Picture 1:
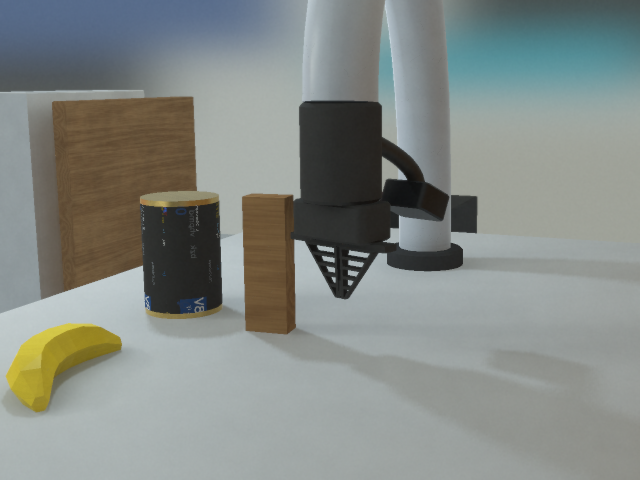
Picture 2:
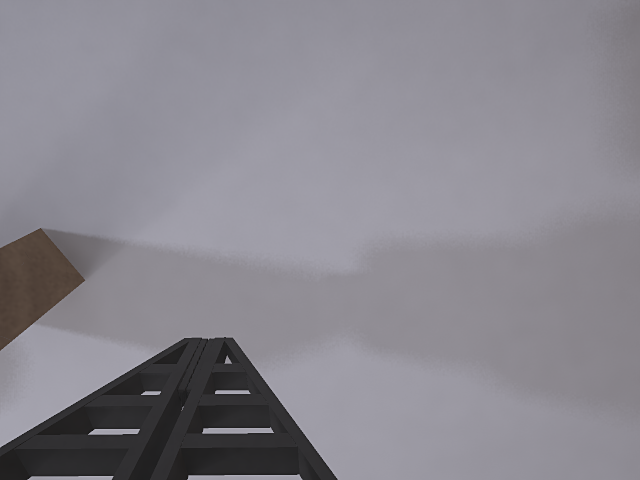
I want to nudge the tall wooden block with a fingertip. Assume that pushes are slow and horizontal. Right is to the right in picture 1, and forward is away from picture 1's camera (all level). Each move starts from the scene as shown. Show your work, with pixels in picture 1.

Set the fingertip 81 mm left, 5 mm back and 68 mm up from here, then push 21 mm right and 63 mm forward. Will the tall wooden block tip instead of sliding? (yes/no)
Center of mass: [269, 263]
Path: [239, 218] to [270, 206]
The push is 108 mm up, and the edge of the base is 11 mm past the center of mass.
Tipping takes table friction over about 0.1, and most tables have more.
Answer: yes

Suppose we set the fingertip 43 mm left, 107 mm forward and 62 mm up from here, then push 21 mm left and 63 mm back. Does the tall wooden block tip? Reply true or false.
Center of mass: [269, 263]
Path: [291, 205] to [264, 215]
The push is 102 mm up, and the edge of the base is 11 mm past the center of mass.
Tipping takes table friction over about 0.1, and most tables have more.
Answer: true
